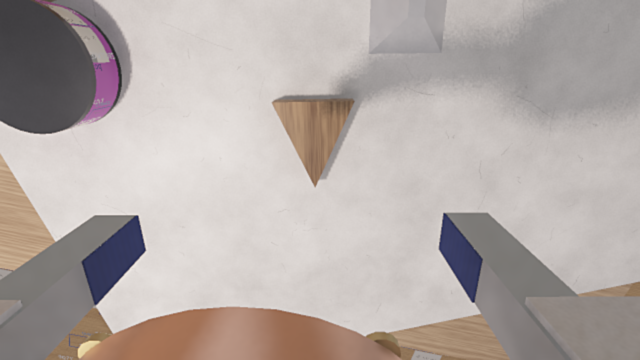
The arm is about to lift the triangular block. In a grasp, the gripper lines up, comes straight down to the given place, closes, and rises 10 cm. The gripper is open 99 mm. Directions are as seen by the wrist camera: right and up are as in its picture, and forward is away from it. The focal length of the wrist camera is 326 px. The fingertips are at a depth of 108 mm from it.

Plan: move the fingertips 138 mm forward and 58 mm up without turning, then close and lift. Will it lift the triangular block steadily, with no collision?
Yes

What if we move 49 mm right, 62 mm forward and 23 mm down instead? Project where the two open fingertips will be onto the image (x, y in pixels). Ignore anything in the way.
[301, 257] and [490, 256]

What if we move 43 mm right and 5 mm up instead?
[270, 218] and [568, 216]

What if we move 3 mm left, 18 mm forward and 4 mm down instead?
[159, 235] and [415, 233]

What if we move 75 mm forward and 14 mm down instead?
[215, 236] and [391, 235]
